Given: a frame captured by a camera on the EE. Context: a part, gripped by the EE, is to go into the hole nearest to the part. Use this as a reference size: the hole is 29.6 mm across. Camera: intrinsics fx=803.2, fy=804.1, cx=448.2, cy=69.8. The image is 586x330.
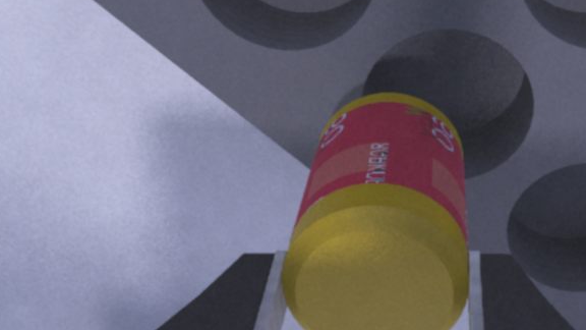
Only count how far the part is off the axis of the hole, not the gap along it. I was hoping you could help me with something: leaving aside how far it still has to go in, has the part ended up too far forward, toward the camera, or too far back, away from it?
back
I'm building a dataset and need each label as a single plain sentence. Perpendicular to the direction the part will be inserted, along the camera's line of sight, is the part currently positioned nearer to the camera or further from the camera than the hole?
It is positioned further from the camera.
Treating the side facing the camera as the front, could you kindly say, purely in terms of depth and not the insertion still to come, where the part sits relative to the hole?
Behind it
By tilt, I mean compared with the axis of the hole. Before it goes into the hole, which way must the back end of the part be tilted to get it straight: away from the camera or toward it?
The back end must be tilted 3° away from the camera.
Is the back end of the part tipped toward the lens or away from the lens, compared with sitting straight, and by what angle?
Toward the lens, 3°
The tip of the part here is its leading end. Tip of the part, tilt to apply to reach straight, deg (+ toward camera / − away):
3°
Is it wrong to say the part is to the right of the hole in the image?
Yes
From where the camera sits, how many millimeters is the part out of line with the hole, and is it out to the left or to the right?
9.0 mm, to the left
